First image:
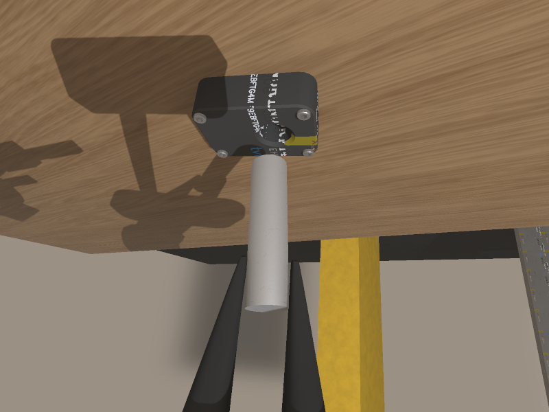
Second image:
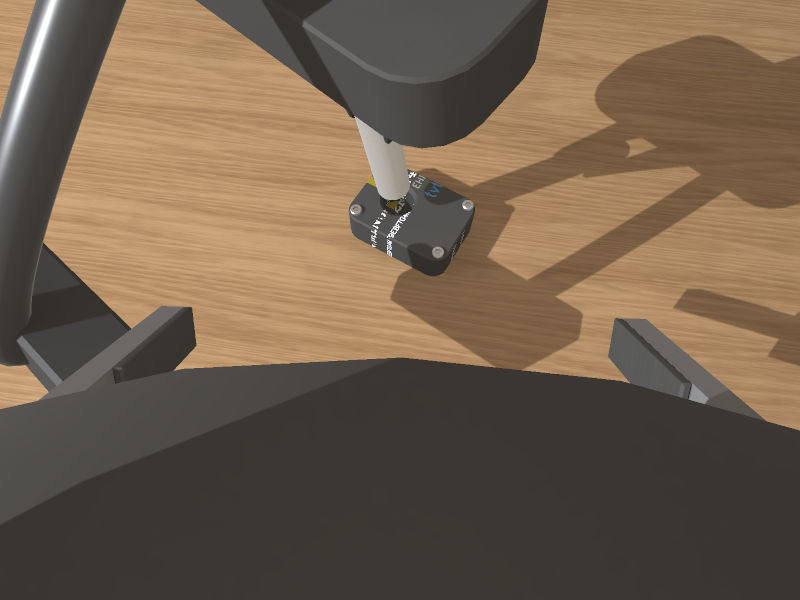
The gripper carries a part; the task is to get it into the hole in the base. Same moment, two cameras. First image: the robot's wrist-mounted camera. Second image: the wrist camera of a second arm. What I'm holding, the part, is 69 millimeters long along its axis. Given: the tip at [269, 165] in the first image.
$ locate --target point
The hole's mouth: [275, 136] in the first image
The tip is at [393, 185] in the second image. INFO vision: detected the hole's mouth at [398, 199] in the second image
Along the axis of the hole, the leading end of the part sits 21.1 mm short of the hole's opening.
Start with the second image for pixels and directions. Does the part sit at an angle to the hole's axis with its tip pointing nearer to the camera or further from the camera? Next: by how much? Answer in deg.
3° further
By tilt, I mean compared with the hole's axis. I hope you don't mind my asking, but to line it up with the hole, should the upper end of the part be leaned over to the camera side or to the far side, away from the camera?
Far side
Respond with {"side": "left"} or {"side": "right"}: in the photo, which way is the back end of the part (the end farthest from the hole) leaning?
{"side": "left"}
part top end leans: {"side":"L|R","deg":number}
{"side":"L","deg":8}
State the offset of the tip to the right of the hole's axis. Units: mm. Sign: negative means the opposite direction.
-2.9
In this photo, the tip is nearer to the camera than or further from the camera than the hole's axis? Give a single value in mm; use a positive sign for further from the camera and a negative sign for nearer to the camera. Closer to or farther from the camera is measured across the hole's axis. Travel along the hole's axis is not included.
-5.6
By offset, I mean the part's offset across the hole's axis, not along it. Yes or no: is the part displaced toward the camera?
Yes
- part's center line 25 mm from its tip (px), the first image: [268, 209]
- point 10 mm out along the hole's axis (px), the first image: [273, 152]
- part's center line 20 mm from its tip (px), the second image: [387, 163]
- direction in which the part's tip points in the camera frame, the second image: [0.13, 0.36, 0.92]
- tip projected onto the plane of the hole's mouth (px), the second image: [393, 208]
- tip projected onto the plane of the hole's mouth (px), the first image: [272, 129]
